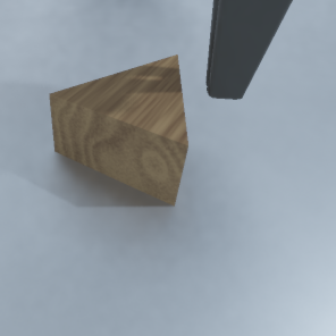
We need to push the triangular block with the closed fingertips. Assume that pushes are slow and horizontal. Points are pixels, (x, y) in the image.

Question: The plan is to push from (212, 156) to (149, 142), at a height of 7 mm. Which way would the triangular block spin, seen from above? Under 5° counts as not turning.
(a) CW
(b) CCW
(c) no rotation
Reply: c

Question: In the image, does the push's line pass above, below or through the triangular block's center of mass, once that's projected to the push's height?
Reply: Through it

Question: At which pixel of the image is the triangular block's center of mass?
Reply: (135, 123)

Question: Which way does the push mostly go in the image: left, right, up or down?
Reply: left
